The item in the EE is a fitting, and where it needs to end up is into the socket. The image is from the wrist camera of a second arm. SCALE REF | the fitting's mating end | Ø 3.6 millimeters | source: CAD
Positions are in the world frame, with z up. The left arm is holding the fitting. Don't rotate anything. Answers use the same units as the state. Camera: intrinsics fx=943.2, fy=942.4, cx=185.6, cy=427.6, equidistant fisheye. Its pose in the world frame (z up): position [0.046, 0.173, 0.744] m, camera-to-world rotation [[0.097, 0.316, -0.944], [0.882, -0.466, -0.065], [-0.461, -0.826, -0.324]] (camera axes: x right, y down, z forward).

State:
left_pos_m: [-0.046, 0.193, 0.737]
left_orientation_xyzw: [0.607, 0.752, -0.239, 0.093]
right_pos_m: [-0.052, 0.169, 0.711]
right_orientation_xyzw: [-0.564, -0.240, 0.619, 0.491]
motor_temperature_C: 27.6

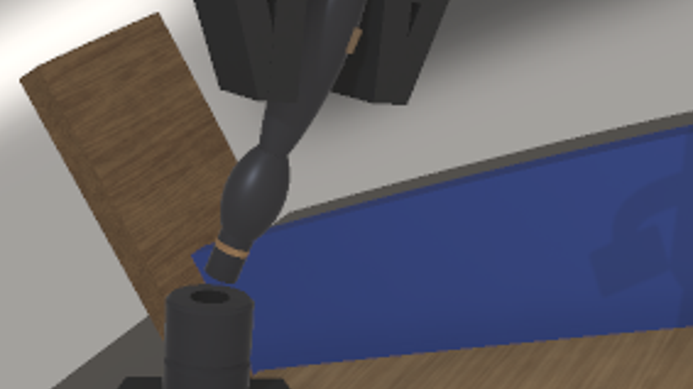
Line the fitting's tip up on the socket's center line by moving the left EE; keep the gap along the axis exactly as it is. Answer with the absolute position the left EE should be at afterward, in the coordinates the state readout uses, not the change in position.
[-0.041, 0.191, 0.737]
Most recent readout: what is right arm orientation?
[-0.564, -0.240, 0.619, 0.491]
